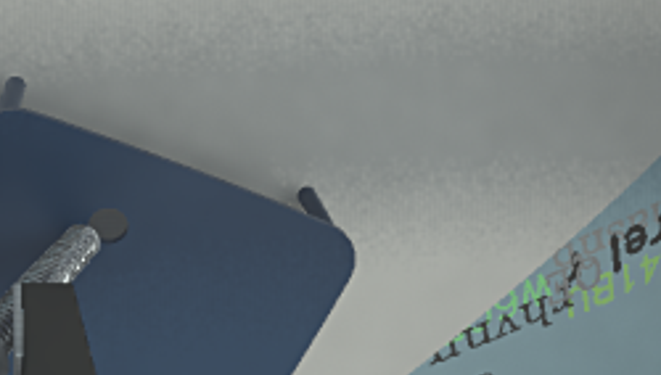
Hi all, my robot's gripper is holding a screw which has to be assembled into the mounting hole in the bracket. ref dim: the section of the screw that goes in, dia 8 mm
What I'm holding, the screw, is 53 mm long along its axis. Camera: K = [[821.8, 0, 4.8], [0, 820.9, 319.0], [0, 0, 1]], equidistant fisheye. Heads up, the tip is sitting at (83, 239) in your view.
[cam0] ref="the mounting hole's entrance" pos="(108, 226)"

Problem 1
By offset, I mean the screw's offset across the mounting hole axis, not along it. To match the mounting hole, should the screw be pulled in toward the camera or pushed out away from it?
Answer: Pulled in

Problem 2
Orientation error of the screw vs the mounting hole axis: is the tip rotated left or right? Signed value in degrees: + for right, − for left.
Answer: 21

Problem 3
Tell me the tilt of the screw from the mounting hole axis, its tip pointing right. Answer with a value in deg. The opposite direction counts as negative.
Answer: 21
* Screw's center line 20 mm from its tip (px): (44, 282)
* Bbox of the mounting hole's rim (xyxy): [88, 208, 128, 243]
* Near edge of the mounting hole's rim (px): (108, 208)
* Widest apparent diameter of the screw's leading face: 36 px
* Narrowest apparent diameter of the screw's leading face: 29 px
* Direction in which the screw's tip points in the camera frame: [0.46, -0.49, 0.74]
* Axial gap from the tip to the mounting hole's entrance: 1 mm
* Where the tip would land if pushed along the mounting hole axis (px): (83, 236)
